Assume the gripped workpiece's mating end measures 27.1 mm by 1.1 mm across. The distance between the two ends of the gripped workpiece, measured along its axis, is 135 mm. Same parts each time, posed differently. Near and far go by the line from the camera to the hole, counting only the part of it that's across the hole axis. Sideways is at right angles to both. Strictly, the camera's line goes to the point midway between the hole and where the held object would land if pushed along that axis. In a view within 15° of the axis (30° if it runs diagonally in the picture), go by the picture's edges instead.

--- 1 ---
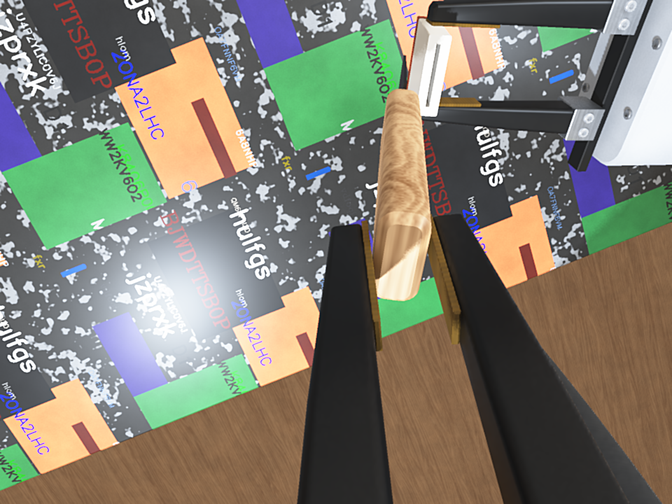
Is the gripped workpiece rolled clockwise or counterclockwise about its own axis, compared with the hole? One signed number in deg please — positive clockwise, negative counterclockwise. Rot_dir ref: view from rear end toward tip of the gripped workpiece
0
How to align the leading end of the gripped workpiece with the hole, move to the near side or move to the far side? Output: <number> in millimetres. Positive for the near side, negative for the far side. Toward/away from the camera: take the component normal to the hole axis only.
-8
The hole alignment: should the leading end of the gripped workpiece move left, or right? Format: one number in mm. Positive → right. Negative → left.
14
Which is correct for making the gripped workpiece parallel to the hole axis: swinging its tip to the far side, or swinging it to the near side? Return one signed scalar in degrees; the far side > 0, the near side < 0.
-6

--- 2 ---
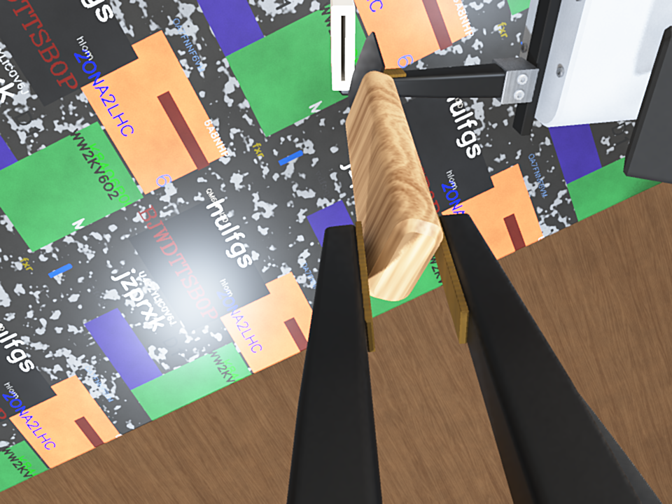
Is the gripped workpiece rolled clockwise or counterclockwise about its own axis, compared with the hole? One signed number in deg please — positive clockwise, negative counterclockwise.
20
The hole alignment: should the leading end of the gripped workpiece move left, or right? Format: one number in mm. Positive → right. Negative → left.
-6
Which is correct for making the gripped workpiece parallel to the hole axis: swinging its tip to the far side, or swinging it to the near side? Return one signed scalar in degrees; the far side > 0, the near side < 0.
1

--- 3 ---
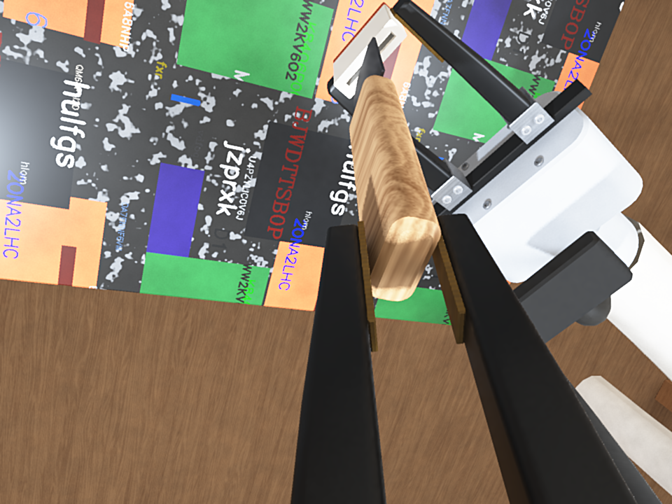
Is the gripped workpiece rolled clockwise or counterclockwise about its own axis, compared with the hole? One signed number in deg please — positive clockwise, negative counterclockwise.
-26
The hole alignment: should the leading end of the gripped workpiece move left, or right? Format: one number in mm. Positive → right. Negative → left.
3
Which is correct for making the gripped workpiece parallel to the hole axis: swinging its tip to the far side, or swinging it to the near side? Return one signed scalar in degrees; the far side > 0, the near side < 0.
2

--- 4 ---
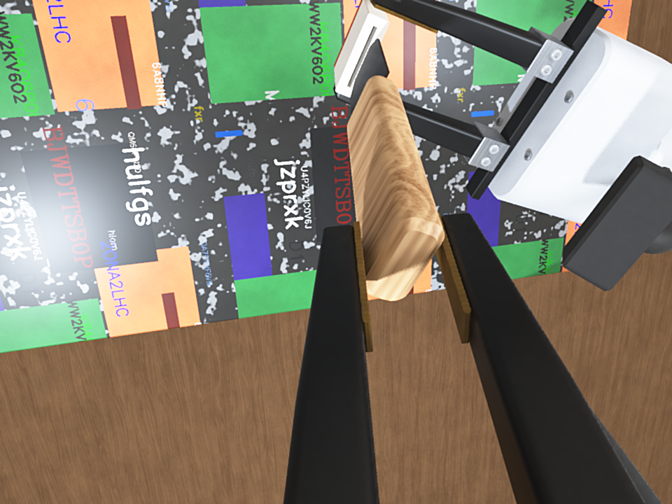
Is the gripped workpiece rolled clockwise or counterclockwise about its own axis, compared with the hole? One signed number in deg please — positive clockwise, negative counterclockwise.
0
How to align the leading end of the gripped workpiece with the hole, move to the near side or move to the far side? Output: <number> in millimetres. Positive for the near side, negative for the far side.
0
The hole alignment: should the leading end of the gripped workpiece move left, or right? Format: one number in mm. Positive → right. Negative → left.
0
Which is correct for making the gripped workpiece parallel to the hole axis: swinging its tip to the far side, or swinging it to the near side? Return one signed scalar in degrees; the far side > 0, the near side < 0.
0

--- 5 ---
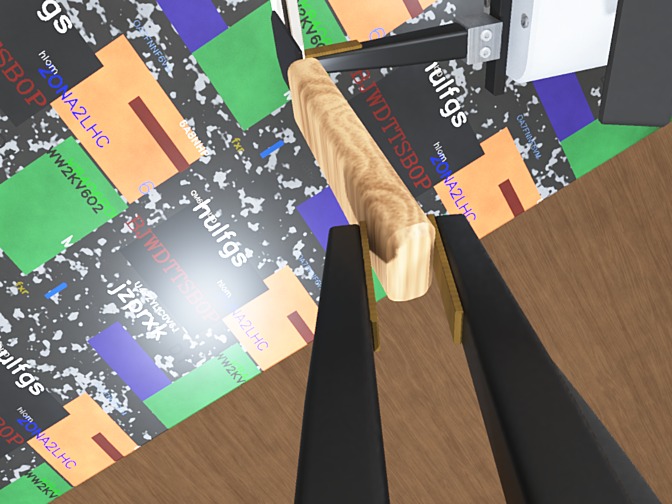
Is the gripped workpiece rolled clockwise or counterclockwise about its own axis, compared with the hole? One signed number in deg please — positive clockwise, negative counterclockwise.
1
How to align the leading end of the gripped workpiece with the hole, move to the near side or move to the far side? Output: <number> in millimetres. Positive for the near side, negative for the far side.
2
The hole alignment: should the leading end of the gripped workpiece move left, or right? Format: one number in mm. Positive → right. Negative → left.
5
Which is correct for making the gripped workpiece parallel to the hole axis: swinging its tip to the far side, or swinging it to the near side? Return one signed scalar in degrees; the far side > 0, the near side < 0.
4

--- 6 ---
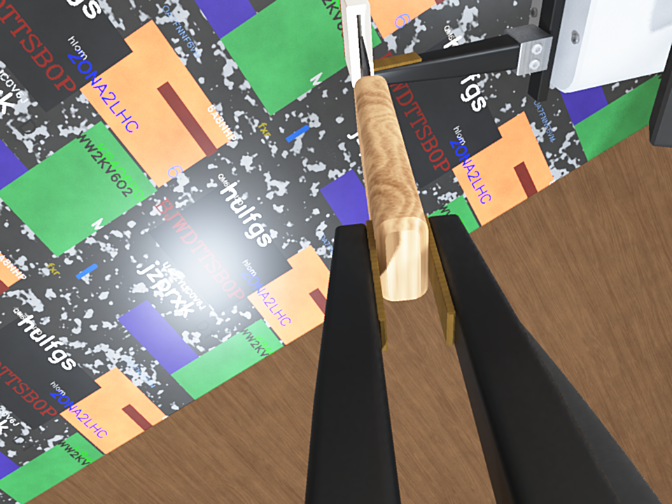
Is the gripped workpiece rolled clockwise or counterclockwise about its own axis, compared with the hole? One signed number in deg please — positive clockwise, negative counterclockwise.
0
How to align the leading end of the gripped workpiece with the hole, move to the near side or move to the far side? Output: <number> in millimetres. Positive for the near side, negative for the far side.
2
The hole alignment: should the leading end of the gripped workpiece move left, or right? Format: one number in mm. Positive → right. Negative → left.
1
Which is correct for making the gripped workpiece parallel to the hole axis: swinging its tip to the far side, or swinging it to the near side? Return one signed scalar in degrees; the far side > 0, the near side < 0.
-7

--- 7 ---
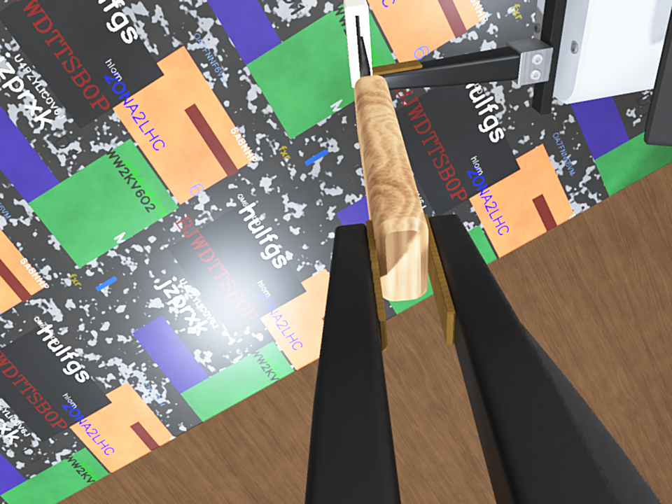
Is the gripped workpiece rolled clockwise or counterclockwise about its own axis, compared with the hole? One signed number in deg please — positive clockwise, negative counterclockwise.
0
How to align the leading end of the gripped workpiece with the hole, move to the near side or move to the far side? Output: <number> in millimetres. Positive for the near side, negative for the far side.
0
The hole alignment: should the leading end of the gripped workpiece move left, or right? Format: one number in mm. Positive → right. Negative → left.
0
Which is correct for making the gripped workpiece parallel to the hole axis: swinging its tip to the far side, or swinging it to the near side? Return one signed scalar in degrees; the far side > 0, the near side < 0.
0

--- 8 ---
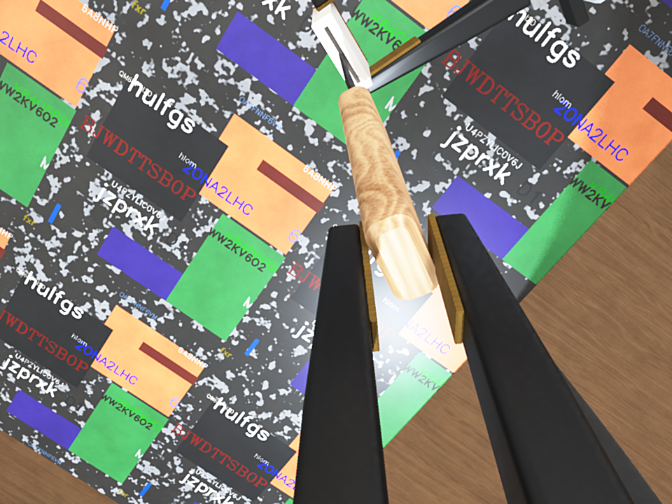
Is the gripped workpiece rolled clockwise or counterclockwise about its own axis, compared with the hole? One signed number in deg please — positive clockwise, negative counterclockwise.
7
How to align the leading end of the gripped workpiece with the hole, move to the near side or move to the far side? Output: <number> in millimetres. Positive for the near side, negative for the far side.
7
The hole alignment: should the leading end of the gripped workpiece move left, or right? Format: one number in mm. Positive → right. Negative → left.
-3
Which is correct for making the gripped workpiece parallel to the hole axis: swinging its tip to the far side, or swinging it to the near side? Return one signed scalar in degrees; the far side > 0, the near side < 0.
-1
